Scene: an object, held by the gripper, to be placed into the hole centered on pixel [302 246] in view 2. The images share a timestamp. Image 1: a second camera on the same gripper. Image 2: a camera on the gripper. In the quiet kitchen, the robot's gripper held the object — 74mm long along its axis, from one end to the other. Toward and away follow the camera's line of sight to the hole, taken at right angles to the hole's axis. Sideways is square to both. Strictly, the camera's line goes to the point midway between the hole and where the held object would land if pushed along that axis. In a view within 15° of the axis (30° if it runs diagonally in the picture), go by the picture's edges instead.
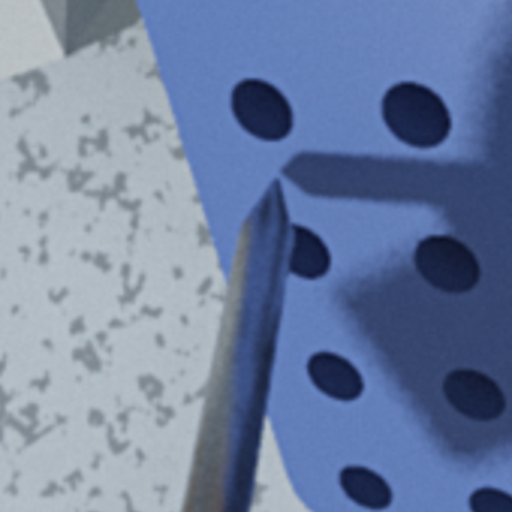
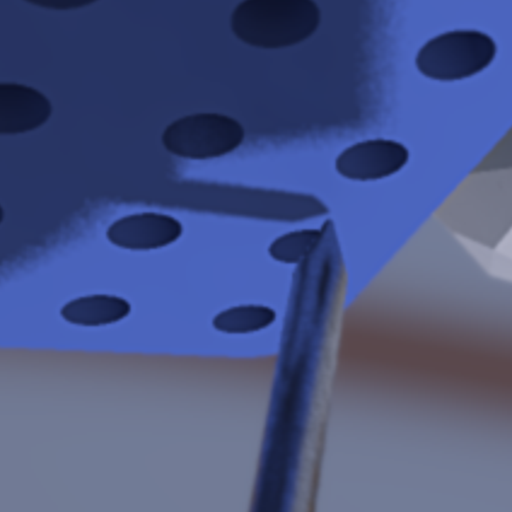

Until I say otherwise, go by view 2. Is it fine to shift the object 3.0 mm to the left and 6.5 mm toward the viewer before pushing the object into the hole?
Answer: Not yet. That move goes the wrong way. Swing the object's rear end 12.2° to the right and 18.9° away from the viewer, pivoting on its tip. Shift the object 3.0 mm to the left and 6.5 mm away from the viewer. Then slide it straight in.
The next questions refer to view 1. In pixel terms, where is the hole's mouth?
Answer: [261, 110]
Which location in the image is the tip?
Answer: [276, 180]
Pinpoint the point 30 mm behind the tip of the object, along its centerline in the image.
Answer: [230, 429]
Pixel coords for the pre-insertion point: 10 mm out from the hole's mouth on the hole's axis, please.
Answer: [206, 163]
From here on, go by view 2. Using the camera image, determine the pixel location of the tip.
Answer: [329, 221]
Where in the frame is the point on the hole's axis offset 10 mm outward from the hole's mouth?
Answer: [315, 334]
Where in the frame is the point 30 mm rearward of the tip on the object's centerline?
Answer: [288, 473]
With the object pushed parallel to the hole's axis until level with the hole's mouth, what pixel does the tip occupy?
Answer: [327, 210]
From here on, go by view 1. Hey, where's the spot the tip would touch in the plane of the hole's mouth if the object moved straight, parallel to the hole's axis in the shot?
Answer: [282, 174]
